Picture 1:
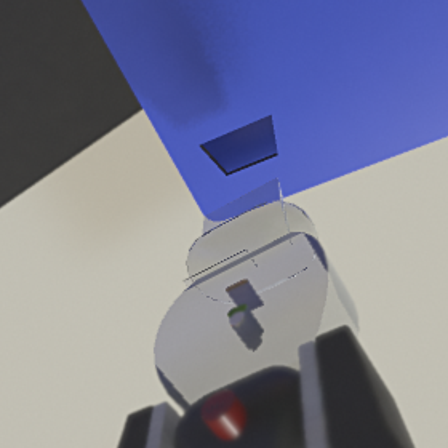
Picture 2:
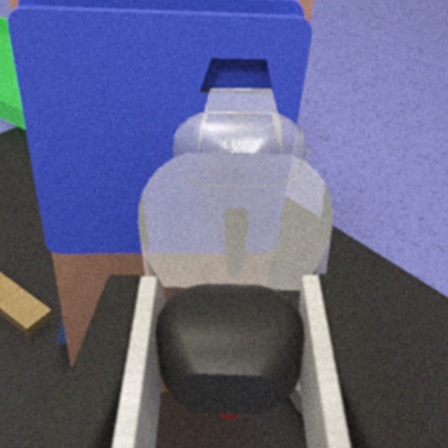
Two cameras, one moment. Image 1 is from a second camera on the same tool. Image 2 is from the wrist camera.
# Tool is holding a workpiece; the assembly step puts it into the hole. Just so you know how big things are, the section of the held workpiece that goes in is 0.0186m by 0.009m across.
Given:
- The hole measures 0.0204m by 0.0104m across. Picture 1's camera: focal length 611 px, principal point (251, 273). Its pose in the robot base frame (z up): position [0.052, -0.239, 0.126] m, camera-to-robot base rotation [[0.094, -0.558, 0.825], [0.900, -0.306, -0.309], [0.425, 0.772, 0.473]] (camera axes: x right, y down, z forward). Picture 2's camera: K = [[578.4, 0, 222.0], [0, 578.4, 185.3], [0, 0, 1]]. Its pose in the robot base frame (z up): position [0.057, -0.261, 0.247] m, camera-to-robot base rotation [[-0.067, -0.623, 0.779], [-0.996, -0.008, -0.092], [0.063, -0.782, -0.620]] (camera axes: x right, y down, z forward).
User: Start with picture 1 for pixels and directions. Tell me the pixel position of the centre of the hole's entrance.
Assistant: (243, 148)

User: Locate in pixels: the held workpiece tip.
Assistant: (250, 212)

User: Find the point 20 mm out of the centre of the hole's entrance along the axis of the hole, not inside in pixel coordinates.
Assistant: (233, 182)

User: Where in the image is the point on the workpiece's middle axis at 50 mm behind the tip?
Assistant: (255, 357)

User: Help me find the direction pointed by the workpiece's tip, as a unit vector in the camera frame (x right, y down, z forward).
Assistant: [-0.02, -0.53, 0.85]

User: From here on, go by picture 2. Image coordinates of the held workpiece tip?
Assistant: (241, 105)

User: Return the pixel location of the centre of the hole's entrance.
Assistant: (237, 76)

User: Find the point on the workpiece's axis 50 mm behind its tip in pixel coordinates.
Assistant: (233, 260)

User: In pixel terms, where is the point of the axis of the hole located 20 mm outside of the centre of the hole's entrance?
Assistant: (244, 115)

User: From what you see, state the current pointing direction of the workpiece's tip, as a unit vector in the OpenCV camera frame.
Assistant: [0.05, -0.61, 0.79]

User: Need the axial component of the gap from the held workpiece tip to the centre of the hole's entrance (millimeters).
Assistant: 25 mm

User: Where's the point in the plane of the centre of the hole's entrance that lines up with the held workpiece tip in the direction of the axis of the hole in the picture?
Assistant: (232, 56)

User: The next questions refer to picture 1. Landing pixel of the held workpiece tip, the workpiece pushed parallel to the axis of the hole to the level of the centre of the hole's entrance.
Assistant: (259, 165)

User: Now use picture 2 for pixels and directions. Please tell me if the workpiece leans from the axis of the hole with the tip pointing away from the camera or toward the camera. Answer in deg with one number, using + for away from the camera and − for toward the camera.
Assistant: 2.4

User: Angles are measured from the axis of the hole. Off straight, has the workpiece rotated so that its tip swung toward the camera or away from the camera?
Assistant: Away from the camera

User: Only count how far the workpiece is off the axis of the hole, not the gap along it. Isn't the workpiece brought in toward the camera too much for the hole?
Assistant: Yes

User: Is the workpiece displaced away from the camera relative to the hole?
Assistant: No

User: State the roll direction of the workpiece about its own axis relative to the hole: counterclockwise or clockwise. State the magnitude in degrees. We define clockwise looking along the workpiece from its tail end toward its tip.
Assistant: Counterclockwise, 4.5°
